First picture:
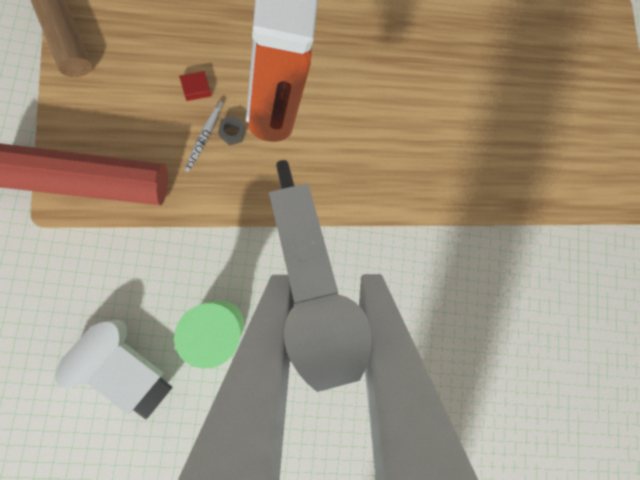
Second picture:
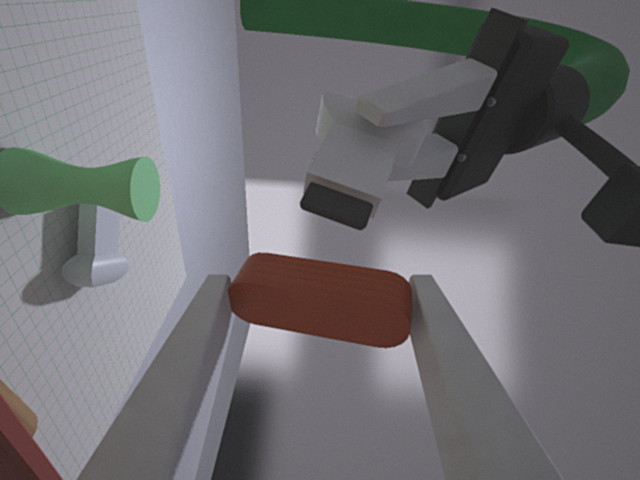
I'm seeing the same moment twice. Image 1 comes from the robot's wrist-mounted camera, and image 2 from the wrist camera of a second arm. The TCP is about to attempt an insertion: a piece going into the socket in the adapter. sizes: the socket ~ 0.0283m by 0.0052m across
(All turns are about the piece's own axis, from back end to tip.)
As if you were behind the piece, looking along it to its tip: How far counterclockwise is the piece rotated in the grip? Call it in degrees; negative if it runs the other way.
-0.5
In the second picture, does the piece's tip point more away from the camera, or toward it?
toward
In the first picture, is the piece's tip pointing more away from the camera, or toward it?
away
